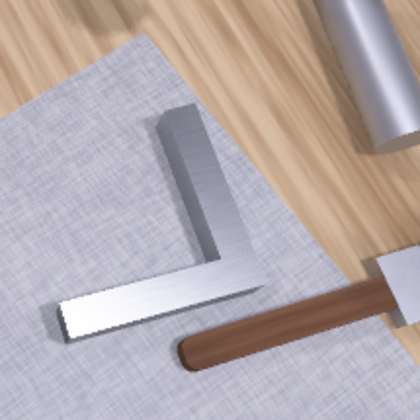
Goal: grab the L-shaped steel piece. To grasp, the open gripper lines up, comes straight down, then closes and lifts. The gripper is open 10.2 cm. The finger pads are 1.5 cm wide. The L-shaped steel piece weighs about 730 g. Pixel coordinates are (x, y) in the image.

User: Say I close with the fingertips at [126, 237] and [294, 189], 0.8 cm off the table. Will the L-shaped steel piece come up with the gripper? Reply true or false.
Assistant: true
